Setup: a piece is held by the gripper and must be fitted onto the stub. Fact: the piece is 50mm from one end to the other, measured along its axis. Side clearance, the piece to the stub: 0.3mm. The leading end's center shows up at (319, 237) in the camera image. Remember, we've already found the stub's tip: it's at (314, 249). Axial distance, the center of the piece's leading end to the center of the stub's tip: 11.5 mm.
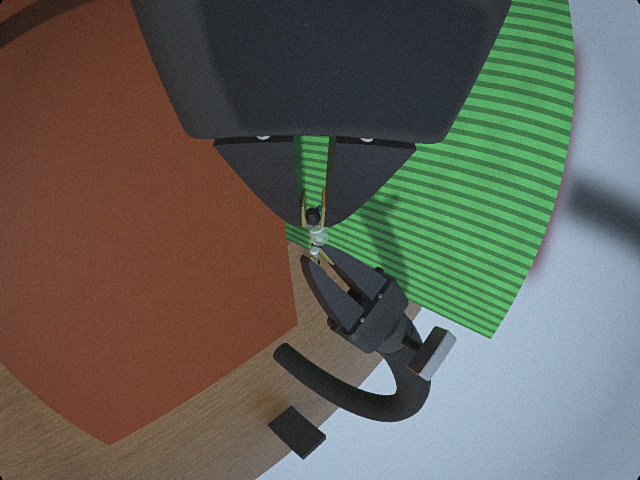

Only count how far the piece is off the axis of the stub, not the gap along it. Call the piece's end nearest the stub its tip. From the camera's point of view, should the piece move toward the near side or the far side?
Toward the near side.

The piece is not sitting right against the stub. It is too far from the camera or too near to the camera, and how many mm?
Too far from the camera, by 6.9 mm.

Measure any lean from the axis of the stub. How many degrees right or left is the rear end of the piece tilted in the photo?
8.5° left.

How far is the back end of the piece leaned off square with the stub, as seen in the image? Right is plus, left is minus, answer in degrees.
-8.5°

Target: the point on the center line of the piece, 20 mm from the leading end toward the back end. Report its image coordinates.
(316, 228)

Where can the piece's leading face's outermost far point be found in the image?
(320, 229)

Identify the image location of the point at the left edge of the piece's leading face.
(310, 237)

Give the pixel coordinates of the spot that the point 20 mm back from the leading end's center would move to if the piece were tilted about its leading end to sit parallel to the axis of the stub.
(320, 228)

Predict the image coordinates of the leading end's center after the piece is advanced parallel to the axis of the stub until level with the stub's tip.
(319, 242)

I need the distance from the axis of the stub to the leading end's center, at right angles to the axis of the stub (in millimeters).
7.9
